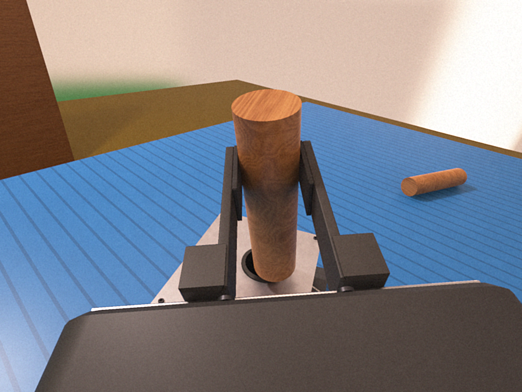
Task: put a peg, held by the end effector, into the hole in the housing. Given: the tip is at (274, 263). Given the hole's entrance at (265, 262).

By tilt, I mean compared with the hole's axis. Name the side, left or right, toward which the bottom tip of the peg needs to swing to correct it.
left
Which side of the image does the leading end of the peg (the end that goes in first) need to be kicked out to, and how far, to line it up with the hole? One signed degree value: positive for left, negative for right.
6°
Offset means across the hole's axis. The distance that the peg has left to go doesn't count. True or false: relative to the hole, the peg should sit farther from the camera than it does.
True
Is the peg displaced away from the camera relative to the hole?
No
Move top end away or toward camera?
away
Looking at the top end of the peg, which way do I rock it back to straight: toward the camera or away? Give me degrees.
Away from the camera, 12°
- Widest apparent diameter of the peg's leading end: 42 px
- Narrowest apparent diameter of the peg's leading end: 36 px
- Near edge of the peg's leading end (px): (273, 281)
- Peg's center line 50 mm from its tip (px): (272, 216)
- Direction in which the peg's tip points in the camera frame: [0.06, 0.73, 0.68]
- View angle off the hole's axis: 45 degrees
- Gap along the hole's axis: 12 mm
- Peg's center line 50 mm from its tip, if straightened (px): (282, 206)
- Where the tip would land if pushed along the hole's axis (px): (273, 274)
